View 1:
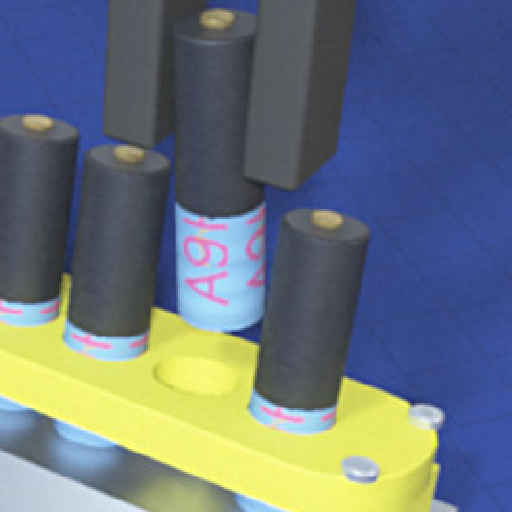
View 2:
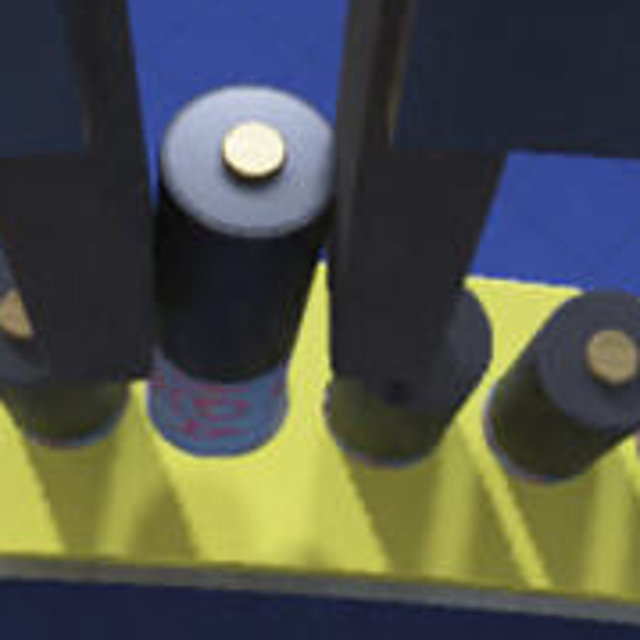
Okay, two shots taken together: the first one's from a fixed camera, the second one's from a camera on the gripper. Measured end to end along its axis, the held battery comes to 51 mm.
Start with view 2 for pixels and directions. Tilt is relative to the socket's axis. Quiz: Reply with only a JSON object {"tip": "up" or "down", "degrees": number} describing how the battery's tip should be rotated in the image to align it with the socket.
{"tip": "up", "degrees": 10}
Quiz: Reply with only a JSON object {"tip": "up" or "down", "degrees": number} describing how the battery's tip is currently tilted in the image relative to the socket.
{"tip": "down", "degrees": 10}
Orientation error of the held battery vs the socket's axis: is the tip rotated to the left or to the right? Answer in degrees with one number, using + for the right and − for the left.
-5
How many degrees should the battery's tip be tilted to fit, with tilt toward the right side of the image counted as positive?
5°
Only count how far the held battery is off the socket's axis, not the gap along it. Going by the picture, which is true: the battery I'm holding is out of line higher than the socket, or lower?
lower
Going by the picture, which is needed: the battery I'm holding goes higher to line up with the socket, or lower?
higher
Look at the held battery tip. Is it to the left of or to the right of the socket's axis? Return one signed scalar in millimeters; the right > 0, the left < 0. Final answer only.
-1.5
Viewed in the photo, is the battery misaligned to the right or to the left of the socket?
Left
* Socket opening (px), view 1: (196, 376)
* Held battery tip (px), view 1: (221, 310)
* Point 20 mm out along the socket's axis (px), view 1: (213, 266)
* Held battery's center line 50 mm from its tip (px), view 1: (217, 23)
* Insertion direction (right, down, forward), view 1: [-0.16, 0.89, 0.42]
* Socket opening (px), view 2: (226, 395)
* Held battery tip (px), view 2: (211, 398)
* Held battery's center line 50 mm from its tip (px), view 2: (252, 156)
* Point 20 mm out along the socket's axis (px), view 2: (224, 355)
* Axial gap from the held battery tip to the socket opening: 11.7 mm
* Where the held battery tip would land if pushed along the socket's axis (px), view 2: (213, 419)
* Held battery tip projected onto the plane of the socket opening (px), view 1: (211, 373)
